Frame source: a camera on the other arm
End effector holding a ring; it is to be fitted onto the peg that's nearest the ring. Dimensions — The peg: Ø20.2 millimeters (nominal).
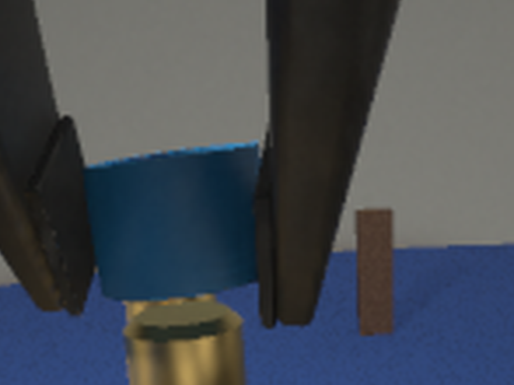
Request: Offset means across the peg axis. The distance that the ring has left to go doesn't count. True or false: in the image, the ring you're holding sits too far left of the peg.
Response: False

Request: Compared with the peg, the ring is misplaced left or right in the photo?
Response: Right

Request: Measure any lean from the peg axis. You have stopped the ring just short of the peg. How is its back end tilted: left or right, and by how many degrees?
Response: Left, 3°

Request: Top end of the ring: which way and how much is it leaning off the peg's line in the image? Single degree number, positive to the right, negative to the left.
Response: -3°
